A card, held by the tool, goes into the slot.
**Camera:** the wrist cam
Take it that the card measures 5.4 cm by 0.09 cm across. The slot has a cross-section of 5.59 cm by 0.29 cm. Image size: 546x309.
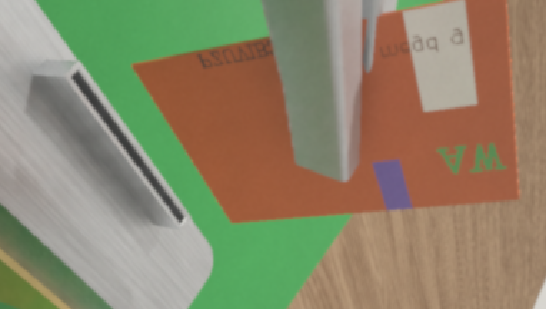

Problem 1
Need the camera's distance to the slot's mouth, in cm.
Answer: 19.2 cm

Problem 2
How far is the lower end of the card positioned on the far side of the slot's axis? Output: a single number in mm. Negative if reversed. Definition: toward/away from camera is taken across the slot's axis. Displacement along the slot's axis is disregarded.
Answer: -3

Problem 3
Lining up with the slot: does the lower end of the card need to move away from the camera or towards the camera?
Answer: Away

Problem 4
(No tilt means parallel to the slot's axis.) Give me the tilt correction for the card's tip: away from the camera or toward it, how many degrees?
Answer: Away from the camera, 10.6°

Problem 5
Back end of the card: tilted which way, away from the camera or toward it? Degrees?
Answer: Away from the camera, 10.6°

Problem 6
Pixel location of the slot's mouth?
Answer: (136, 157)

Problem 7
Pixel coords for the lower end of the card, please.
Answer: (188, 154)

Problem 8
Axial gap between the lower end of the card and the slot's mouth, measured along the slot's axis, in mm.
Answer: 23 mm

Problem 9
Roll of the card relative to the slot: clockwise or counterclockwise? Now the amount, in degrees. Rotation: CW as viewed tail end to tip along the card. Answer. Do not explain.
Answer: 1.1° clockwise

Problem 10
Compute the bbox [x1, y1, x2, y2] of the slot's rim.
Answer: [72, 70, 186, 224]

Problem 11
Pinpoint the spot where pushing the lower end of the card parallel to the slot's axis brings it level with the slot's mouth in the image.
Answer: (129, 145)

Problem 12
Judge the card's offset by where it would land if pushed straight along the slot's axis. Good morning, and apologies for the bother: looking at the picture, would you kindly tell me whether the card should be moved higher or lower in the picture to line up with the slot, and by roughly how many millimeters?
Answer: Lower, by 3 mm

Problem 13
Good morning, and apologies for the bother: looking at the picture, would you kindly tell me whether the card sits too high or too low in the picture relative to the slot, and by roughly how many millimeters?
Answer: Too high, by 3 mm
